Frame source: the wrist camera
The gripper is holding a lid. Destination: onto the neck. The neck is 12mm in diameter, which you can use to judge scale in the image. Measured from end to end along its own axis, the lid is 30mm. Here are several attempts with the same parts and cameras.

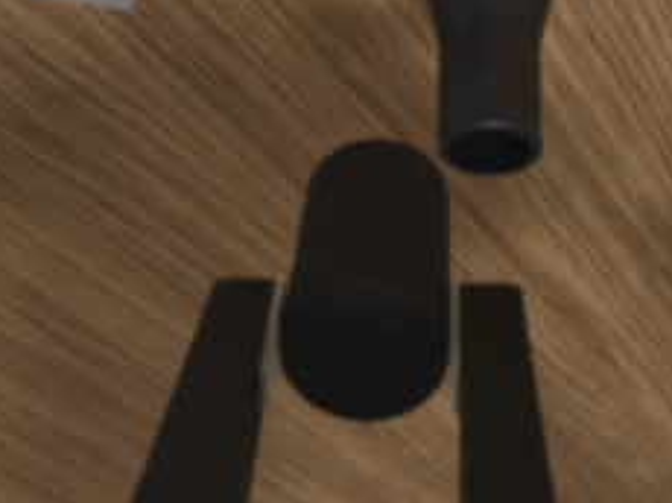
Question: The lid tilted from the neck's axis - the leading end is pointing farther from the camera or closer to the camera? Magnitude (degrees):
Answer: 35 degrees farther
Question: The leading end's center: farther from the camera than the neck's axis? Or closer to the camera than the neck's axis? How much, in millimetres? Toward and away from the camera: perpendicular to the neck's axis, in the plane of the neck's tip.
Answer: 0.9 mm farther
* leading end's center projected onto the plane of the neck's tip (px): [379, 154]
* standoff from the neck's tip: 6.3 mm

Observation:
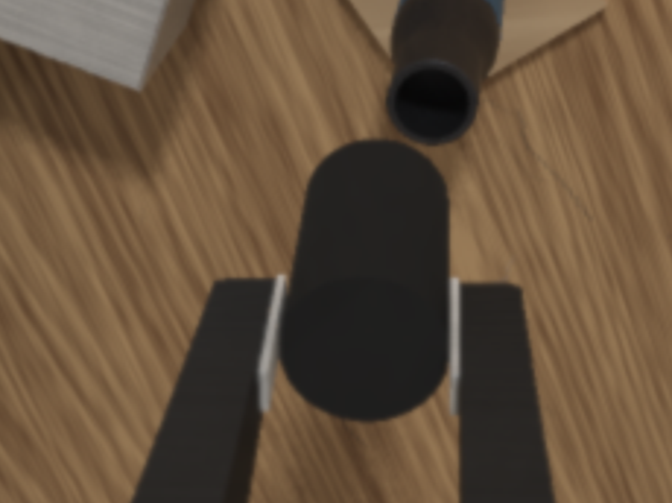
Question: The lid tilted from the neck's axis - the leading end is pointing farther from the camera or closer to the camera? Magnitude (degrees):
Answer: 1 degree closer
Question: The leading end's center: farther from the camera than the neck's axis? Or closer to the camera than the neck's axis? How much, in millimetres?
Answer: 0.7 mm farther
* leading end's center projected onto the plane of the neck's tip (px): [402, 102]
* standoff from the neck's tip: 30.1 mm

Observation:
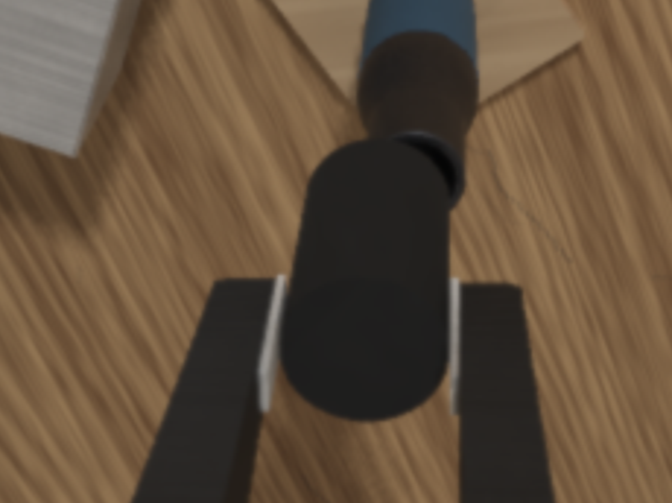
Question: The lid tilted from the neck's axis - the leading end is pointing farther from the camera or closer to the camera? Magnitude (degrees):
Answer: 0 degrees
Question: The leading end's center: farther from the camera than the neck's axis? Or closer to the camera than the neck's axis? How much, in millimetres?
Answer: 0.7 mm farther
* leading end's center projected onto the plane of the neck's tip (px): [379, 182]
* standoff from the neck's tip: 5.0 mm

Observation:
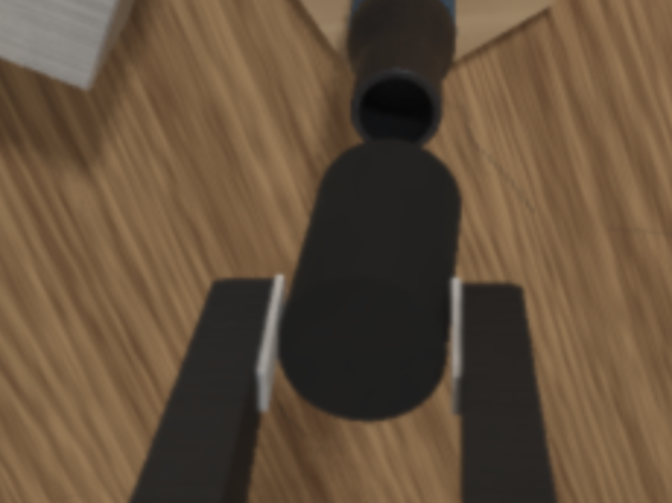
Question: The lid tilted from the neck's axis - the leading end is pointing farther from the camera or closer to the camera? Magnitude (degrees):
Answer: 0 degrees
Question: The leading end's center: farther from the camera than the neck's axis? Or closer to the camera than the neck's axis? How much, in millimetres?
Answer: 1.7 mm closer
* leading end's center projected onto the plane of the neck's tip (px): [397, 101]
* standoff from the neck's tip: 28.6 mm

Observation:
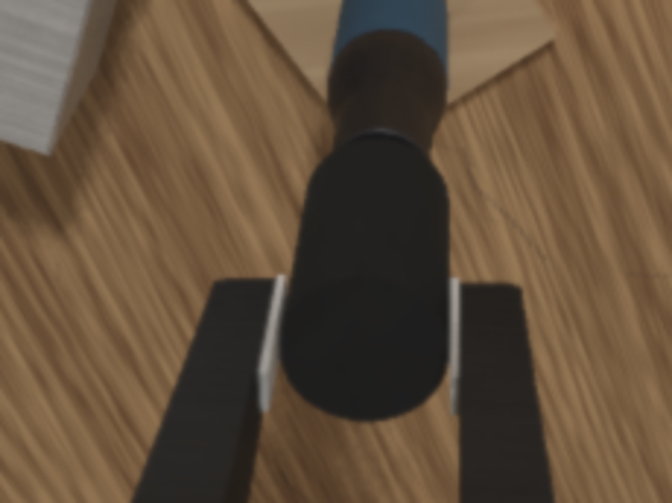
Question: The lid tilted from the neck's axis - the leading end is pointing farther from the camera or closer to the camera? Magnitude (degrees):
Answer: 0 degrees
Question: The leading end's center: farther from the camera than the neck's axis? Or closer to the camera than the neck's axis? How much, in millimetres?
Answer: 0.0 mm
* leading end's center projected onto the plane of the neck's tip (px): [379, 176]
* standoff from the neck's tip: 6.5 mm
